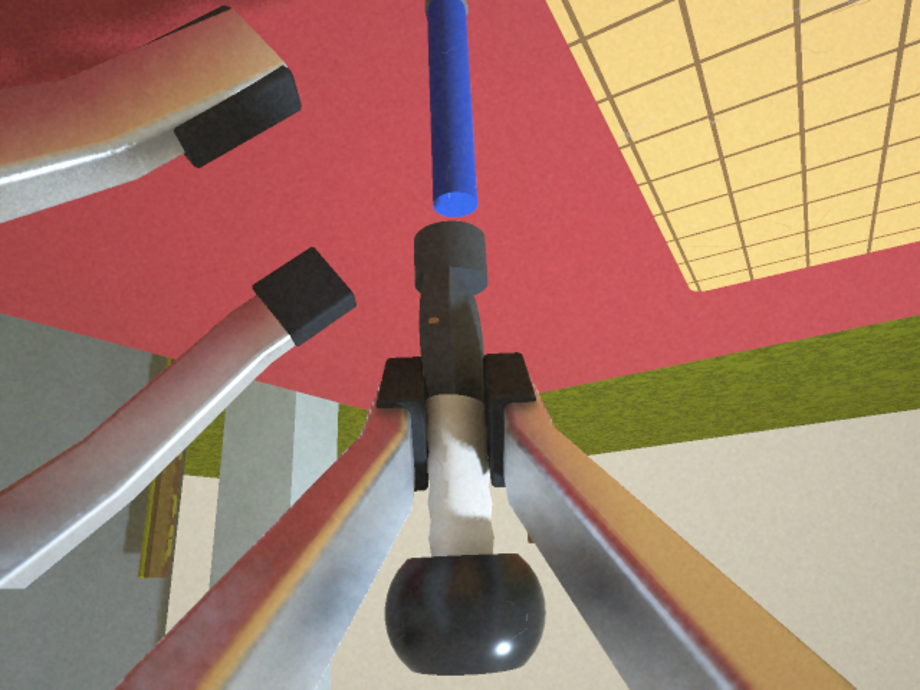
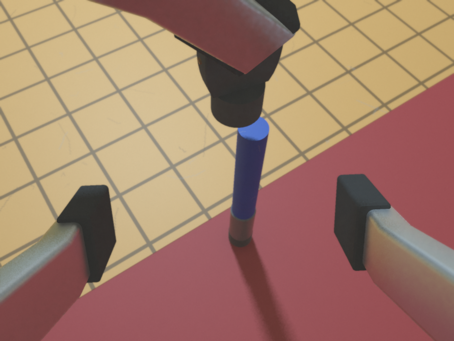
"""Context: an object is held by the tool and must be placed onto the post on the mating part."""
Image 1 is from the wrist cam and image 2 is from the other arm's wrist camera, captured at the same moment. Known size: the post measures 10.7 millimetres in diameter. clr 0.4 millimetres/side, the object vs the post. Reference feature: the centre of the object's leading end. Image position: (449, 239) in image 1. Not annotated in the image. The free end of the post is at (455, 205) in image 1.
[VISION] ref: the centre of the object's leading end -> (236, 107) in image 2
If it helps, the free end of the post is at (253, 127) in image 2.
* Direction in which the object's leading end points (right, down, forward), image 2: [-0.02, 0.52, 0.86]
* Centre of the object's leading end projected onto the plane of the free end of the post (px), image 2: (234, 133)
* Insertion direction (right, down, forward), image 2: [-0.02, 0.52, 0.86]
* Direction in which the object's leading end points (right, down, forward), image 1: [-0.04, -0.94, 0.35]
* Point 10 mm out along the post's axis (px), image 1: (457, 241)
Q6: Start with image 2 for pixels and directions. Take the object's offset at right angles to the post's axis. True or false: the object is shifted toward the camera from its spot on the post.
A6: True
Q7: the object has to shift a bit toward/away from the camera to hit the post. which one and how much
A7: away, 3 mm
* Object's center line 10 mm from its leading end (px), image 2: (237, 85)
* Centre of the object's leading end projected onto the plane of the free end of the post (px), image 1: (447, 189)
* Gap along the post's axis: 13 mm
